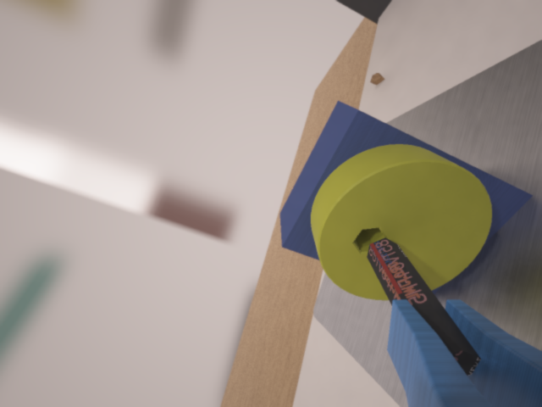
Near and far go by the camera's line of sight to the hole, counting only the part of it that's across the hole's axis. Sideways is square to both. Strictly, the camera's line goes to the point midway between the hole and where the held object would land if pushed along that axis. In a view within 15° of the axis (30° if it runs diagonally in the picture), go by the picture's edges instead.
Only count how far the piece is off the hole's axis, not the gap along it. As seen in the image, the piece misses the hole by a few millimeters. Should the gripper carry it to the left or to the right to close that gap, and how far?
To the left, 2.7 mm
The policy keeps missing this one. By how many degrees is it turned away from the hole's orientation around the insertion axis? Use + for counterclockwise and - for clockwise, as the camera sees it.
23°
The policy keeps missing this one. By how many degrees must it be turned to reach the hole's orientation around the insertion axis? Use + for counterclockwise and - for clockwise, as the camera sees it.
-23°
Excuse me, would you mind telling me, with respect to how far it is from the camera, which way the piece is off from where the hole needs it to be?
Too far from the camera
